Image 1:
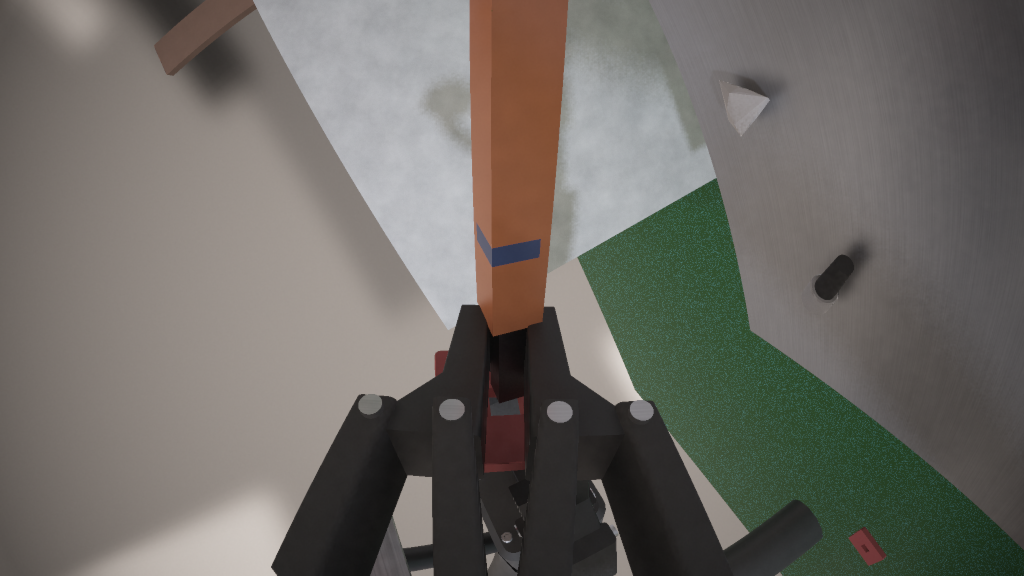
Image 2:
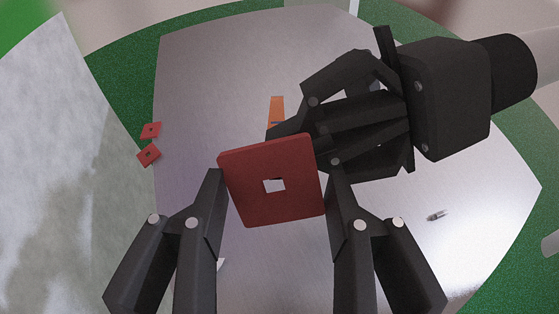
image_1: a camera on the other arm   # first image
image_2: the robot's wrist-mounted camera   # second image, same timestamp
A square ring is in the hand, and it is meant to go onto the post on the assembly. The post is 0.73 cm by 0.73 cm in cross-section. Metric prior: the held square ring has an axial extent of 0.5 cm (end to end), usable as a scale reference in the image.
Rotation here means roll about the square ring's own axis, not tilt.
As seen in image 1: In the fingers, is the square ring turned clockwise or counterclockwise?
clockwise
